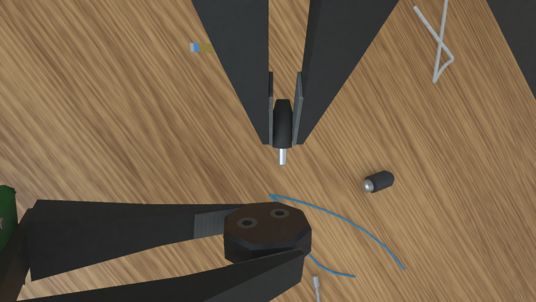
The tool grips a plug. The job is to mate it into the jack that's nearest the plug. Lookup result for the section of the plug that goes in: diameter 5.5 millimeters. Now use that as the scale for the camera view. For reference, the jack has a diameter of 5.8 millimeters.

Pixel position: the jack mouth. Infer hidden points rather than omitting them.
x=279, y=213
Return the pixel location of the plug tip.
x=281, y=164
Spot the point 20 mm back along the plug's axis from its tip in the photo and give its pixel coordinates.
x=282, y=130
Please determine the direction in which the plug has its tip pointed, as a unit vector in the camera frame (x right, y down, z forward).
[0.00, 0.97, 0.26]
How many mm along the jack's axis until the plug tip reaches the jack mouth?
29.7 mm
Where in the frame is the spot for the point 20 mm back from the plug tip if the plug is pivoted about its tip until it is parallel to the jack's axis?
x=281, y=131
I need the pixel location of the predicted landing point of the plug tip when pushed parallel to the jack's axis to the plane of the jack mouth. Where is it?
x=282, y=210
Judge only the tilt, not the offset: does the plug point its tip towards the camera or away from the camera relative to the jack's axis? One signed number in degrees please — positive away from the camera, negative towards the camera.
-1
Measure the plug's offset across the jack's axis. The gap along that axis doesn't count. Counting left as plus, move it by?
1.5 mm
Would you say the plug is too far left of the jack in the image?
No
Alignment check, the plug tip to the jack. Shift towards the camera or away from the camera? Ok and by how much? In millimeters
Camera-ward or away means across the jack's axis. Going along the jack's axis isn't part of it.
3.7 mm towards
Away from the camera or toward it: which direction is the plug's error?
Away from the camera.
